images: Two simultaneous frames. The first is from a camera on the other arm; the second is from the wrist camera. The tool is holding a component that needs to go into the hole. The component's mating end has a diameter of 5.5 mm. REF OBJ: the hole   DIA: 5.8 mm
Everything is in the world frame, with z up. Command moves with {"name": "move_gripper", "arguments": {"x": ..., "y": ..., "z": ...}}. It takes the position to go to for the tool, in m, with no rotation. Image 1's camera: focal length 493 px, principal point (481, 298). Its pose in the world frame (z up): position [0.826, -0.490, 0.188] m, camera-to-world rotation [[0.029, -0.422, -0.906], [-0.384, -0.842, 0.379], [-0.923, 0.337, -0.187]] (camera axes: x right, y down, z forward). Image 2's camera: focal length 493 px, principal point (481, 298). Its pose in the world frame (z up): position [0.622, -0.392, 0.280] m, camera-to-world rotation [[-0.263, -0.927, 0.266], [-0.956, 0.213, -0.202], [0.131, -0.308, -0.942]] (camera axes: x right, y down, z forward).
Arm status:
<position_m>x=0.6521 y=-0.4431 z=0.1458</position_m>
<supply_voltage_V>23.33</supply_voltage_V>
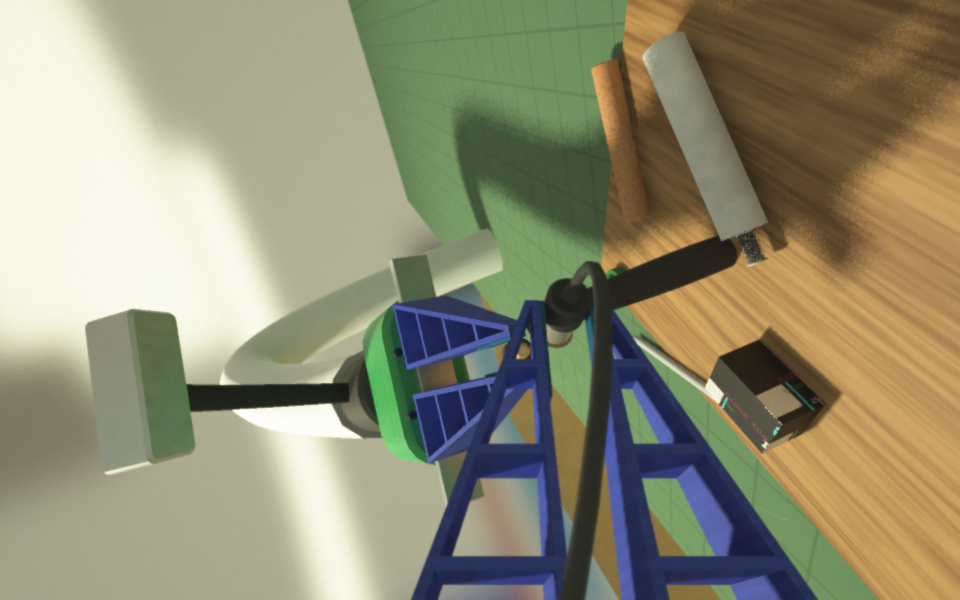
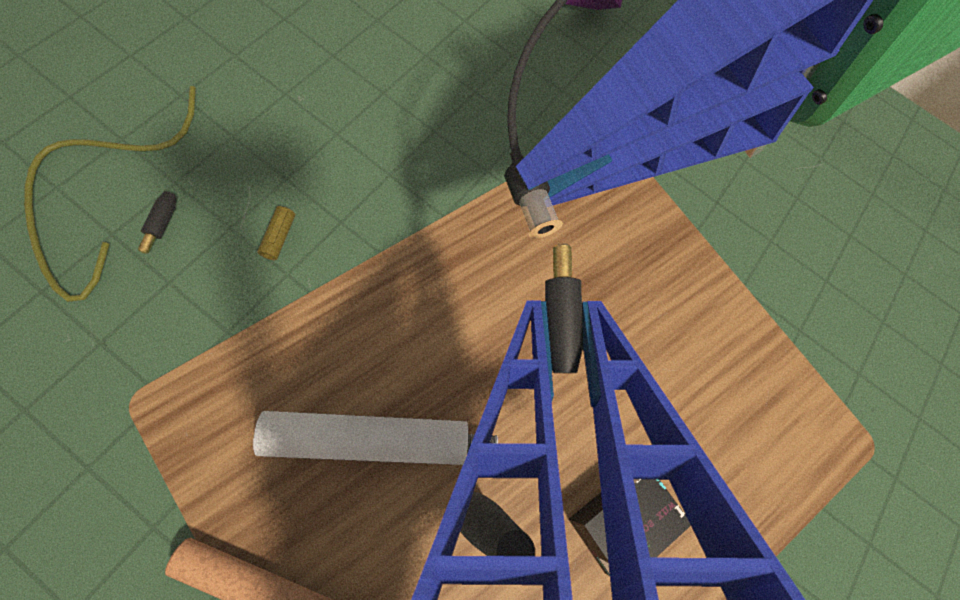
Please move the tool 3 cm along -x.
{"name": "move_gripper", "arguments": {"x": 0.6221, "y": -0.4431, "z": 0.1458}}
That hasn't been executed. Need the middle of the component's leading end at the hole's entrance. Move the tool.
{"name": "move_gripper", "arguments": {"x": 0.6622, "y": -0.4439, "z": 0.1357}}
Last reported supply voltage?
23.33 V
